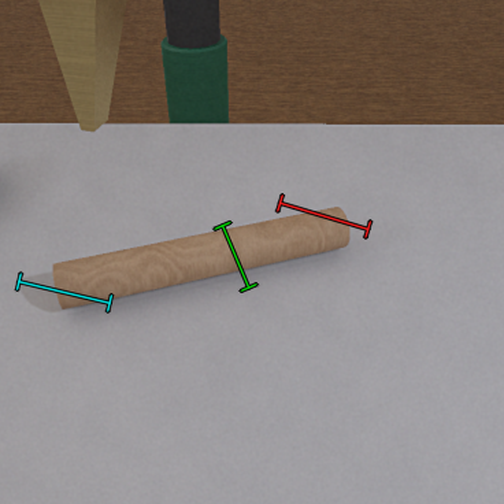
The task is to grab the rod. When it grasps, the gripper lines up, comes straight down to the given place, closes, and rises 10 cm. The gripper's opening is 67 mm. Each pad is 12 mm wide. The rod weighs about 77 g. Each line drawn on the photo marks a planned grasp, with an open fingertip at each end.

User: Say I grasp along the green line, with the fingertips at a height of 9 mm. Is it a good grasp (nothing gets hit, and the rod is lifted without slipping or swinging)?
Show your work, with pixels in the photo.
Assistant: Open fingertips: (222, 225) and (248, 287)
Way in: clear.
The fingers overlap it by 21 mm from their tips.
Width at the pads: 29 mm
Once gripped, the pads press on it head-on.
Weight: about 77 g
Center of mass: (207, 255), 19 mm horizontally from the middle of where it's gripped
The pads can hold that.
Answer: Yes.
